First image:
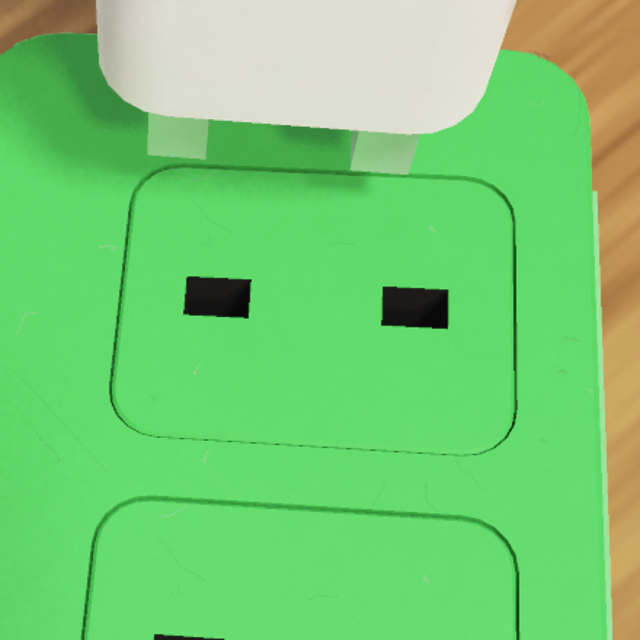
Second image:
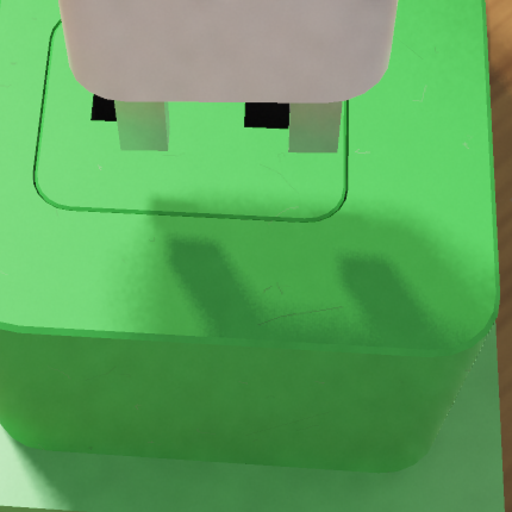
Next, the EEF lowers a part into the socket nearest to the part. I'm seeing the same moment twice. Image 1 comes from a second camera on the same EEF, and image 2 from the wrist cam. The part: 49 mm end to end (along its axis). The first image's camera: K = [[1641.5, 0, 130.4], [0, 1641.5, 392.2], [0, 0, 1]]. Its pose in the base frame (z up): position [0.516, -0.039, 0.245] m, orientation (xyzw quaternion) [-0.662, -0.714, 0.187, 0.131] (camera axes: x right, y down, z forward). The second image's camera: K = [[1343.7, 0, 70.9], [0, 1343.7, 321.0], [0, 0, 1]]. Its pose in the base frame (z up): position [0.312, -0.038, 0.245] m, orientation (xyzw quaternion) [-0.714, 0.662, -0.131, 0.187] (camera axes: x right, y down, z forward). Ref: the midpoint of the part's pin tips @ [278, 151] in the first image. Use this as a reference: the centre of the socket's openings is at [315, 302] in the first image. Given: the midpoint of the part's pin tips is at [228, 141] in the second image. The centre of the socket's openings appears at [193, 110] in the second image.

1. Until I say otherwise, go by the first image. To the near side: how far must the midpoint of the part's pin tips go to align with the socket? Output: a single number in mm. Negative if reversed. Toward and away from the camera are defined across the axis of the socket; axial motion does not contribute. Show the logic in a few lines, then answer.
The first image: tip at [278, 151], socket at [315, 302]
The second image: tip at [228, 141], socket at [193, 110]
Let g be the gap along the axis, d the offset away from the first image's camera, and s the offset to the right in the first image
s ≈ -5.1 mm
In the first image it looks 16.1 mm out along the axis: 0.49 g + 0.87 d + 0.02 s = 16.1
In the second image it looks -4.0 mm out along the axis: 0.57 g - 0.82 d + 0.02 s = -4.0
Solving: g = 11.0 mm, d = 12.4 mm
So: +12.4
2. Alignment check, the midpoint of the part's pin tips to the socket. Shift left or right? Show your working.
Tip at [278, 151], socket at [315, 302]
Gap along the axis ≈ 11.0 mm
Pushed straight in, it lands at [276, 205]
Its miss has a component of 45.0 px left
Scale that way ≈ 8.85 px/mm
Offset = 45.0 / 8.85 = 5.1 mm
So: right
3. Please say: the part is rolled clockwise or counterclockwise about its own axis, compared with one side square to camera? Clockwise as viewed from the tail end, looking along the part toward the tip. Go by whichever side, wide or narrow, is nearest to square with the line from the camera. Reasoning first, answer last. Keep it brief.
Across its tip, its midline runs from [149, 141] to [408, 161]
Square to the camera, that would run from [150, 134] to [407, 168]
So it's rolled about 4° counterclockwise
So: counterclockwise
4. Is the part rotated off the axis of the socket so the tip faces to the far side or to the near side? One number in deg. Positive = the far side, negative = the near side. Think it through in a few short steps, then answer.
If it were straight, the part would be seen about 34° from end-on
It's seen about 31° from end-on
Its tail end leans 34 - 31 = 3° to the near side, so its tip points to the far side
So: +3
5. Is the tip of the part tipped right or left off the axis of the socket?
left
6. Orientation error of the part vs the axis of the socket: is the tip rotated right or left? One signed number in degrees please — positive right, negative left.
-3
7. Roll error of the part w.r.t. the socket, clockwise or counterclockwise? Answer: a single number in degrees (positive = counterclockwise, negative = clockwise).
0
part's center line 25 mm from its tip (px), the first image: [298, 15]
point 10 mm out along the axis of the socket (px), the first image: [319, 256]
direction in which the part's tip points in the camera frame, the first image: [0.01, 0.38, 0.92]
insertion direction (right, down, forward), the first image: [0.06, 0.44, 0.90]
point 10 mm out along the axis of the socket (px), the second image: [194, 68]
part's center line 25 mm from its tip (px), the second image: [226, 11]
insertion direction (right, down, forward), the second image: [0.06, 0.44, 0.90]
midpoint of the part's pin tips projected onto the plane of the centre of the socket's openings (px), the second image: [224, 185]
